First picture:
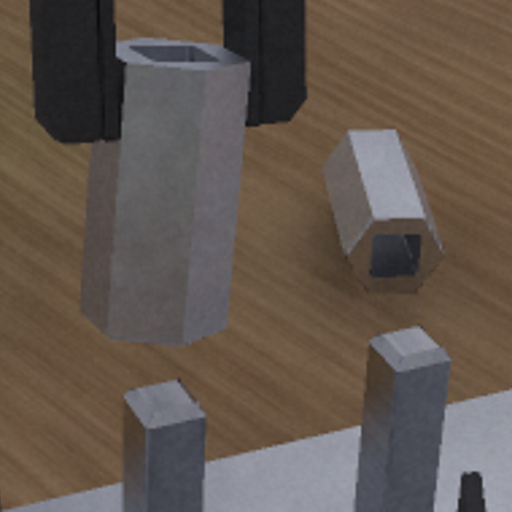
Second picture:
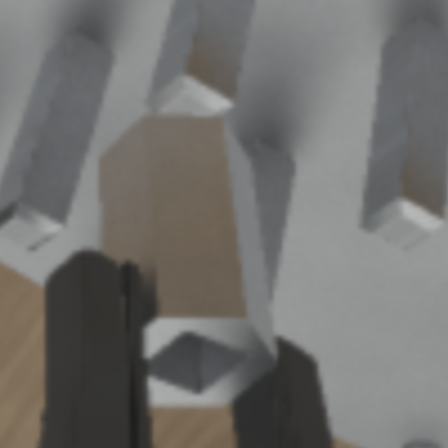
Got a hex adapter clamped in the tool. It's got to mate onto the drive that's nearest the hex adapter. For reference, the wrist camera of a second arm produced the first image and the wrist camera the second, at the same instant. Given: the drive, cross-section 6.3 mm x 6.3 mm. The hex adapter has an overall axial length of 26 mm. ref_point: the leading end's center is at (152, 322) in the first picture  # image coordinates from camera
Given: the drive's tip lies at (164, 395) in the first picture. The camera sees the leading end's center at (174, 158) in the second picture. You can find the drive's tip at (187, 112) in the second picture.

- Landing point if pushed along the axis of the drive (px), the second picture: (188, 101)
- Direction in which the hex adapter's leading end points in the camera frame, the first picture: [-0.08, 0.94, 0.33]
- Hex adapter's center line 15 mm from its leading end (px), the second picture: (184, 272)
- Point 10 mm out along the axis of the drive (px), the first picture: (167, 307)
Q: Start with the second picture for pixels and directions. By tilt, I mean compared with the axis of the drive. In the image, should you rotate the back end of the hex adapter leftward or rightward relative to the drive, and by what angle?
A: Leftward, 12.5°
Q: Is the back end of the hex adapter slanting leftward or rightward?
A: It slants rightward.
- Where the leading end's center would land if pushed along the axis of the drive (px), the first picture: (151, 390)
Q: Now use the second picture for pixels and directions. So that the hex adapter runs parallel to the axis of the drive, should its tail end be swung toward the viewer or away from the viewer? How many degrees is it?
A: Away, 5.8 degrees
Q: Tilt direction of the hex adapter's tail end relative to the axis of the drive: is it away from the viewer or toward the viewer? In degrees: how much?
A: Toward, 5.8 degrees
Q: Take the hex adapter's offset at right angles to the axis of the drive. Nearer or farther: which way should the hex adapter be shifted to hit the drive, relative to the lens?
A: Farther
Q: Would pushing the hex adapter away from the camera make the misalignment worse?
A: No
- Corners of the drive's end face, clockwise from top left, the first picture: (129, 387), (179, 376), (200, 404), (150, 416)
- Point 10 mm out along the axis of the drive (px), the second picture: (169, 186)
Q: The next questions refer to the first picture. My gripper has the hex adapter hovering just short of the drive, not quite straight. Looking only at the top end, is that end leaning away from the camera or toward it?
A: Away from the camera.
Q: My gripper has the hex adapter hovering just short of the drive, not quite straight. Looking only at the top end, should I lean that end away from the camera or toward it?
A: Toward the camera.
